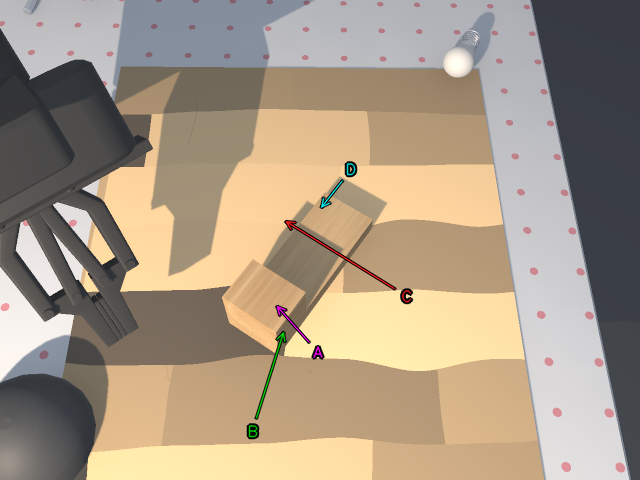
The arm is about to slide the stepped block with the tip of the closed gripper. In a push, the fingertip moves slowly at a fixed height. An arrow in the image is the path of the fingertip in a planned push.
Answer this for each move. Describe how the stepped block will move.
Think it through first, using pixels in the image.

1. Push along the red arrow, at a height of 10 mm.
Center of mass: (290, 281)
Path: (394, 288) to (286, 221)
Looking along the push, its line passes 34 mm right of the center of mass.
Pushing on the right turns it counterclockwise.
Answer: It slides, and turns counterclockwise by about 50° (seen from above).
